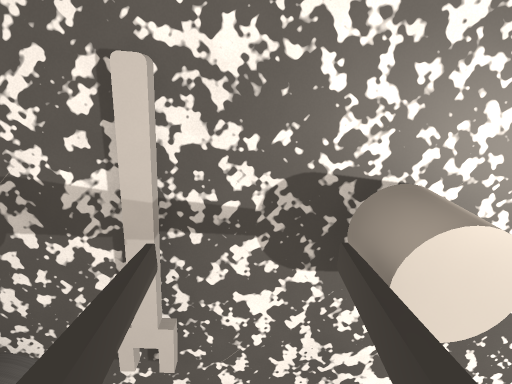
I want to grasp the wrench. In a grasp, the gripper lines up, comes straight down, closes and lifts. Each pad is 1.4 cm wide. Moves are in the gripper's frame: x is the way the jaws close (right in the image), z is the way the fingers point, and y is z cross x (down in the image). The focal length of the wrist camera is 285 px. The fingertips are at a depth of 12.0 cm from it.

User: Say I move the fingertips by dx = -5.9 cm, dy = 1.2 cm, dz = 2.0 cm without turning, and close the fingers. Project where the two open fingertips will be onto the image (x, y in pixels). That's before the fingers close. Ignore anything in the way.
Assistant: (51, 255) and (207, 254)

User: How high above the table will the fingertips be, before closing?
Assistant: 0.5 cm

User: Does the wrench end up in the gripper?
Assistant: Yes.
